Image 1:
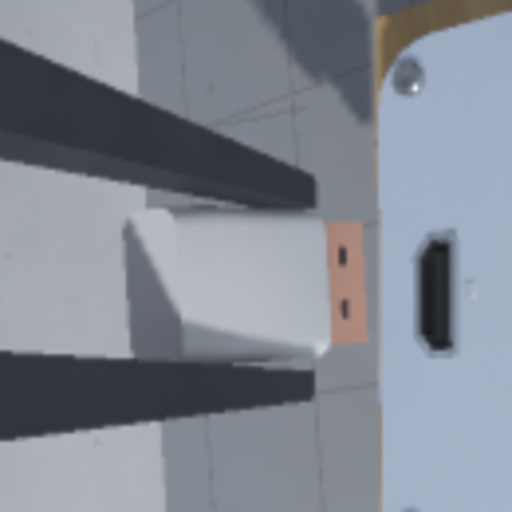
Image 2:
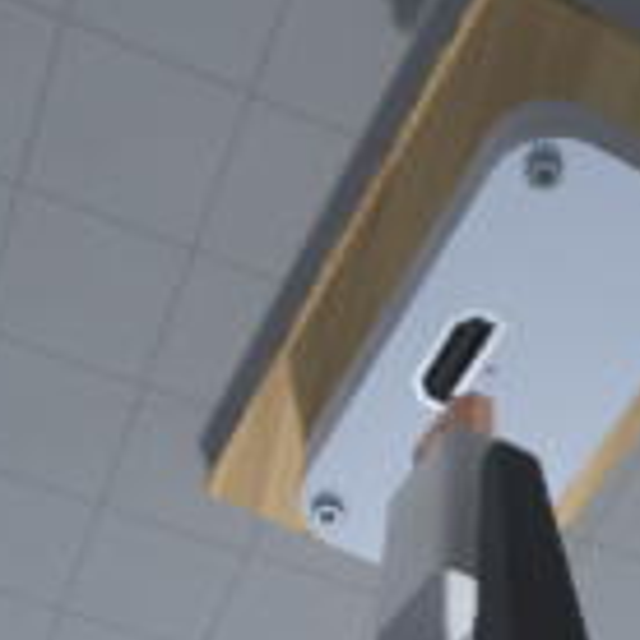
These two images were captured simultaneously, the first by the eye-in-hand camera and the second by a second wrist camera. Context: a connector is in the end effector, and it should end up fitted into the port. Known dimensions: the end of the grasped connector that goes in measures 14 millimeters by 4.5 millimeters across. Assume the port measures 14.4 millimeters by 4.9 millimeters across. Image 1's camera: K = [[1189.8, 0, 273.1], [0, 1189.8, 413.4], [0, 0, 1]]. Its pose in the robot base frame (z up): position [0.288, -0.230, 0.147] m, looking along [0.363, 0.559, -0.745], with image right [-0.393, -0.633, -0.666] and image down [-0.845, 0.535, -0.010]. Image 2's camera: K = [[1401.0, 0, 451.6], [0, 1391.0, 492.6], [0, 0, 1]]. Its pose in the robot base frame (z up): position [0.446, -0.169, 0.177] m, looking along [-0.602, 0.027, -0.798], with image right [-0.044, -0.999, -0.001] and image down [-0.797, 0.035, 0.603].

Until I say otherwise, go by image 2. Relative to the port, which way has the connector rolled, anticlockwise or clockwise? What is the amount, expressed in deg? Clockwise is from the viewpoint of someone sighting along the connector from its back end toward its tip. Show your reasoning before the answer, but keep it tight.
Across its tip, its midline runs from [433, 420] to [465, 435]
Matched to the port, that would run from [433, 421] to [465, 435]
So it's rolled about 1° clockwise
Answer: clockwise, 1°

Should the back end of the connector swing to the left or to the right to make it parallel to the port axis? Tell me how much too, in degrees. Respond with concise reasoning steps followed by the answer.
Tip at [449, 428]
30 mm back along its center line: [435, 605]
If it were straight, that would be at [448, 587]
The difference has a component of 14.0 px to the left
At about 9.38 px/mm, that's 14.0 / 9.38 = 1.5 mm
Its back end leans asin(1.5 / 30) = 3° that way, so its tip points to the right
Answer: right, 3°

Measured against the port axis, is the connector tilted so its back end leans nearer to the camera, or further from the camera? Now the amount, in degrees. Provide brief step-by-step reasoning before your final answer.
If it were straight, the connector would be seen about 34° from end-on
It's seen about 40° from end-on
Its back end leans 40 - 34 = 6° further from the camera, so its tip points nearer to the camera
Answer: further, 6°
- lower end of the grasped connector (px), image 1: [350, 284]
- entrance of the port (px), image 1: [435, 294]
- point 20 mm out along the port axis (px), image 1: [339, 280]
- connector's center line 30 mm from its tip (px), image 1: [168, 287]
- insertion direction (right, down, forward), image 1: [0.67, 0.01, 0.75]
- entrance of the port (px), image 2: [454, 358]
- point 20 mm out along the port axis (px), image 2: [454, 444]
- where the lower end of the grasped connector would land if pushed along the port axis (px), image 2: [449, 357]
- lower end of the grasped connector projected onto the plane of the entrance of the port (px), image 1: [430, 295]
